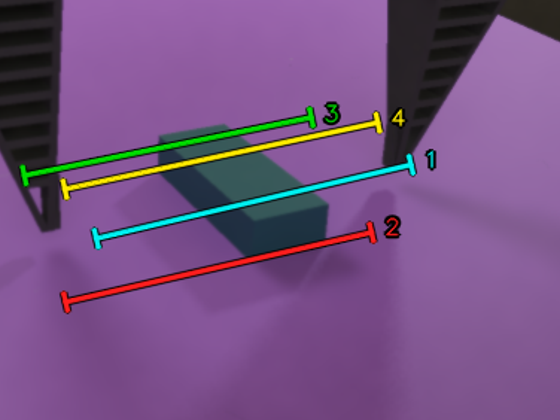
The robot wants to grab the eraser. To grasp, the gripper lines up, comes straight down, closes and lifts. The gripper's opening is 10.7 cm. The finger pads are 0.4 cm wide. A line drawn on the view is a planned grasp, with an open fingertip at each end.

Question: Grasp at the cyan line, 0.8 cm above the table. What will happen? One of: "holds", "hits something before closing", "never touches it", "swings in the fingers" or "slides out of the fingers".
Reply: holds
